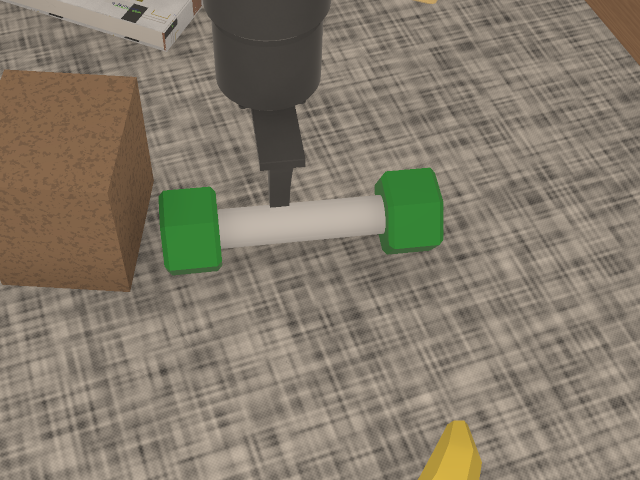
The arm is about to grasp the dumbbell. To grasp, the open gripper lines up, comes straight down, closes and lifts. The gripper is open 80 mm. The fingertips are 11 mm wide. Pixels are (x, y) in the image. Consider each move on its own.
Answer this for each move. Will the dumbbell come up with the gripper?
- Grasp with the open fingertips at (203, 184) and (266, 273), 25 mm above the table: No
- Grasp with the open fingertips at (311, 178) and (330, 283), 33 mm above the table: No
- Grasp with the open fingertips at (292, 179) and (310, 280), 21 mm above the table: Yes
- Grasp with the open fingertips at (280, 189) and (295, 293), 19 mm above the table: Yes
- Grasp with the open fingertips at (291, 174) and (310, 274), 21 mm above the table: Yes
